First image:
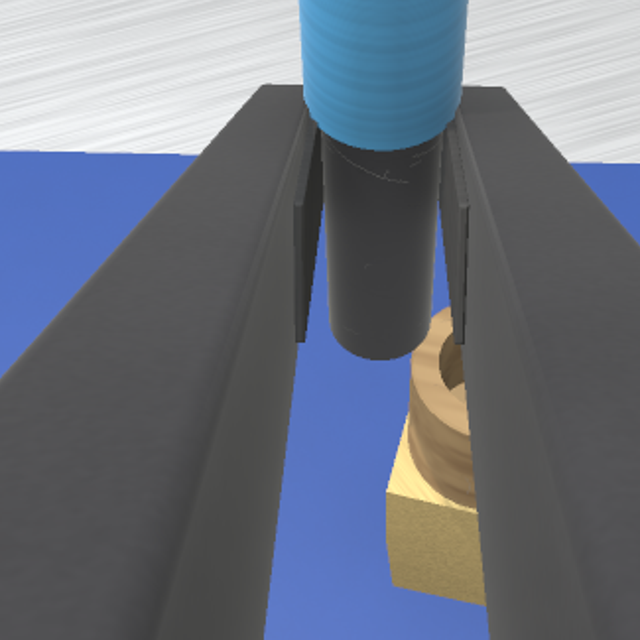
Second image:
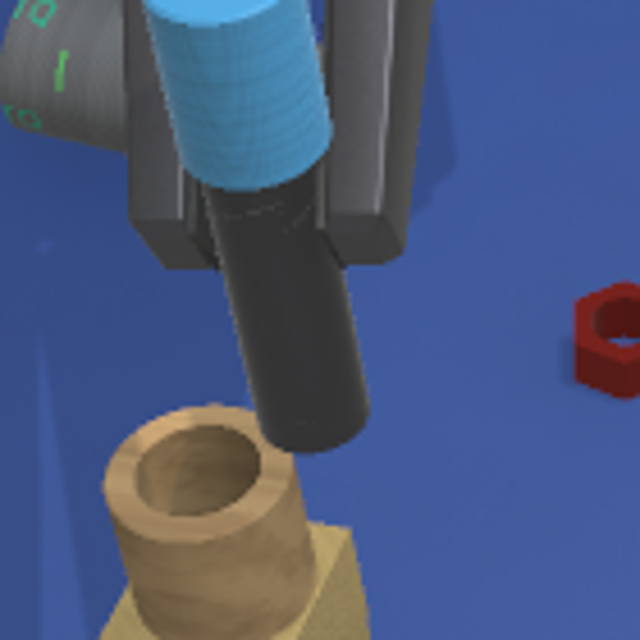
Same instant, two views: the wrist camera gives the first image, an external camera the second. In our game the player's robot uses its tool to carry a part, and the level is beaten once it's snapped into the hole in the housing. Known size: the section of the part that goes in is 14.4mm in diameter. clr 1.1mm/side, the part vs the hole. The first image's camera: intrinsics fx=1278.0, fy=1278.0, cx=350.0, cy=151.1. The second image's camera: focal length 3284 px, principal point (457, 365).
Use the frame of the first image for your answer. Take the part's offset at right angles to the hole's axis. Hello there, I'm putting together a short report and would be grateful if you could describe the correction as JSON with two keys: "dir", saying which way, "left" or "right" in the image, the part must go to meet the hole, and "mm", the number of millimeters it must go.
{"dir": "right", "mm": 17.0}

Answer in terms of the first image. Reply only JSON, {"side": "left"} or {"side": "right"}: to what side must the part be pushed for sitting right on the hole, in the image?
{"side": "right"}

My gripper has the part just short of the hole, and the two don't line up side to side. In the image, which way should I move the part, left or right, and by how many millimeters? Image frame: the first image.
Right, 17.0 mm
